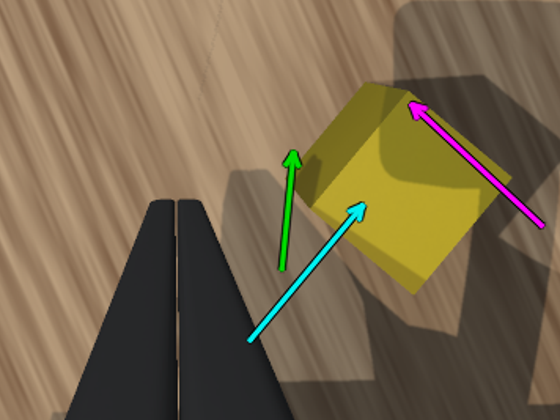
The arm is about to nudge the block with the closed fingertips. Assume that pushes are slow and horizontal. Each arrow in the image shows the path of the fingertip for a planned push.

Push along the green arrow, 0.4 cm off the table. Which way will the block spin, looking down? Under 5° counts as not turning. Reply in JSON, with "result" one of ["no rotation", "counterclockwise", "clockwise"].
{"result": "clockwise"}
